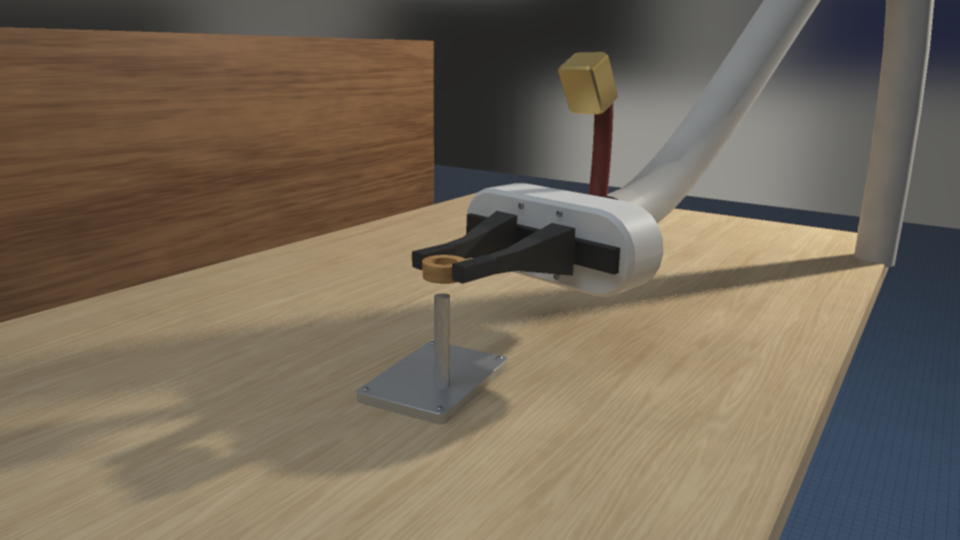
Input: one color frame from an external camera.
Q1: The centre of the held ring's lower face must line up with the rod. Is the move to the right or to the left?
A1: left
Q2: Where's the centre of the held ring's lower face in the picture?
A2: (444, 277)
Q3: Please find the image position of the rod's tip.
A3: (442, 295)
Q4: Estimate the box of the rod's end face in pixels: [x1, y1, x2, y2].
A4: [434, 293, 450, 298]
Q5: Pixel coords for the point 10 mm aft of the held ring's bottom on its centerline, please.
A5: (444, 261)
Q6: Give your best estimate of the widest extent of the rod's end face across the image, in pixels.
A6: 16 px
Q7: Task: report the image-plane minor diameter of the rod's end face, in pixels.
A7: 5 px
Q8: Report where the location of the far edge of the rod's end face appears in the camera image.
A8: (442, 293)
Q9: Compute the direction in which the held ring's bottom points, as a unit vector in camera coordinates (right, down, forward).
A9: [-0.01, 0.96, 0.29]
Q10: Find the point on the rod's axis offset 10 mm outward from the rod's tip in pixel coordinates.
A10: (442, 280)
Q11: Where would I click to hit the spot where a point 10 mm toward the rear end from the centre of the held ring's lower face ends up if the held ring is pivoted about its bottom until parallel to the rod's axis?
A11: (444, 261)
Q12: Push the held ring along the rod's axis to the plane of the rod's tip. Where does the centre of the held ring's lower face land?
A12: (444, 297)
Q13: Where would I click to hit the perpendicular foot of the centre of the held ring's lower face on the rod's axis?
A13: (442, 276)
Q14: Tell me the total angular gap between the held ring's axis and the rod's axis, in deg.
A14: 0°
